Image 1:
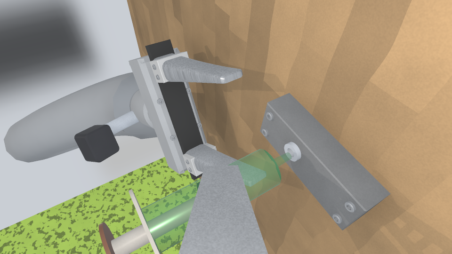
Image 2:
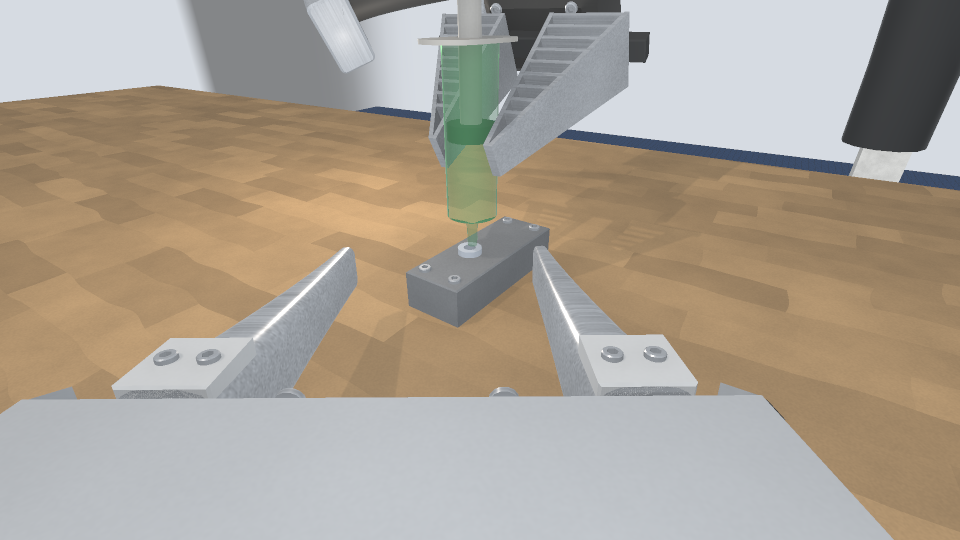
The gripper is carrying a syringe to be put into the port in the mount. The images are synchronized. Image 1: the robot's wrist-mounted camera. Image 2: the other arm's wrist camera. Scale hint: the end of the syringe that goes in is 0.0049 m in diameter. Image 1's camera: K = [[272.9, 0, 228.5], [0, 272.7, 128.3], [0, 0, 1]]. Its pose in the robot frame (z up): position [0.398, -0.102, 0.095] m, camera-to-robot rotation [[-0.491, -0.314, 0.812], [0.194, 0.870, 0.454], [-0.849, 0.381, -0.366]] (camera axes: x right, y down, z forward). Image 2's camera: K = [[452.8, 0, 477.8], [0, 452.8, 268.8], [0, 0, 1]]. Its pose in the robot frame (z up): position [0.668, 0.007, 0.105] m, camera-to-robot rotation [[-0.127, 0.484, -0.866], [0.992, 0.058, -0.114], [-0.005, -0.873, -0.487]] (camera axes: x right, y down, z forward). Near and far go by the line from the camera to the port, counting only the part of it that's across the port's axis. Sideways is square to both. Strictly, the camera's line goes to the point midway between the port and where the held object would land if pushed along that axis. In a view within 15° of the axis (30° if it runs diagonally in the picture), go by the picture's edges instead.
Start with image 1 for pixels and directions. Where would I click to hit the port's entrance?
[290, 152]
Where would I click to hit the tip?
[289, 155]
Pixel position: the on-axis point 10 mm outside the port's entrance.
[275, 160]
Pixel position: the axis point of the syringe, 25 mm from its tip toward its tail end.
[250, 176]
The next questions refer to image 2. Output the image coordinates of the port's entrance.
[469, 247]
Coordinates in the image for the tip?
[472, 244]
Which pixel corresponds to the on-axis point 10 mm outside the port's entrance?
[469, 225]
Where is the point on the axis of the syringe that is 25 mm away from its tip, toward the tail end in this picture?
[471, 188]
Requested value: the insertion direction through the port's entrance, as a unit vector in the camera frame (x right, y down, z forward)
[0.01, 0.87, 0.49]
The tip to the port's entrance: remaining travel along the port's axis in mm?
1 mm
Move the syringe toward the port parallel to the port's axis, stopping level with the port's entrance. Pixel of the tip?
[472, 247]
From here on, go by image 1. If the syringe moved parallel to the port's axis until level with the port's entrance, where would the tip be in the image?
[291, 154]
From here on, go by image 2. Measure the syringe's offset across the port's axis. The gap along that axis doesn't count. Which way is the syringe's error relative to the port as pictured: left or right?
Right
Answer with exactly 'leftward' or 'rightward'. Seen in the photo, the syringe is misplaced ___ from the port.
rightward
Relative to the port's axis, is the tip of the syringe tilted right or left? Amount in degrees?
0°
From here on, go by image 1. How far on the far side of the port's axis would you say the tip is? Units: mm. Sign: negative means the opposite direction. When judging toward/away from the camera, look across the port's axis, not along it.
1
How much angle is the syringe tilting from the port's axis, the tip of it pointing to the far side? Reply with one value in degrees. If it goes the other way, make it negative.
0
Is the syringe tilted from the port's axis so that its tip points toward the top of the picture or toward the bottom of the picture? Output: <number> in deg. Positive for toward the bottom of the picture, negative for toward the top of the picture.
0
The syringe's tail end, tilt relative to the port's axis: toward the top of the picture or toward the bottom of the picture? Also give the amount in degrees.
0°
